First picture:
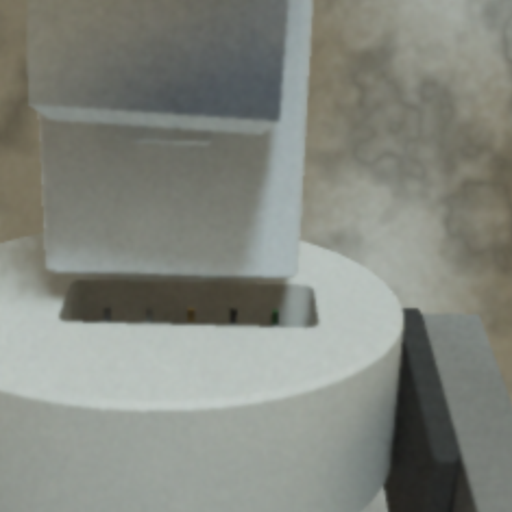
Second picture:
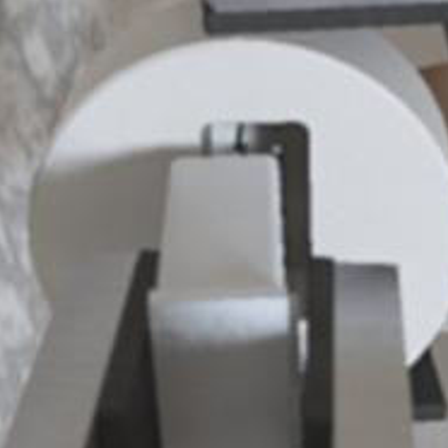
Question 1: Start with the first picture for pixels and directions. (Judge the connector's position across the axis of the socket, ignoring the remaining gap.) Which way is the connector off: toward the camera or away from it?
Away from the camera, 3.1 mm.
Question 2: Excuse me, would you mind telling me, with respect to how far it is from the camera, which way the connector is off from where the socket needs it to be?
Too far from the camera
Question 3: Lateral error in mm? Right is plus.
-1.6 mm
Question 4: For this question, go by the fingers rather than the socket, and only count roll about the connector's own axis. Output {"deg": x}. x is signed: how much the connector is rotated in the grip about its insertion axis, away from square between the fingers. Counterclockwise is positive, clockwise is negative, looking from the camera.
{"deg": 3}
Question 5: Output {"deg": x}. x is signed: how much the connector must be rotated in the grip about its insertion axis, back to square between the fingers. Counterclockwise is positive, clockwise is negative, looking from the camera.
{"deg": -3}
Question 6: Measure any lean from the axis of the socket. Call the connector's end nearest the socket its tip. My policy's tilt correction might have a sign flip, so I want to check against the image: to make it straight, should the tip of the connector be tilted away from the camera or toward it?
The tip should be tilted toward the camera.
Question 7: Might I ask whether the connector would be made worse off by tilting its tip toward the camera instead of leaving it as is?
No
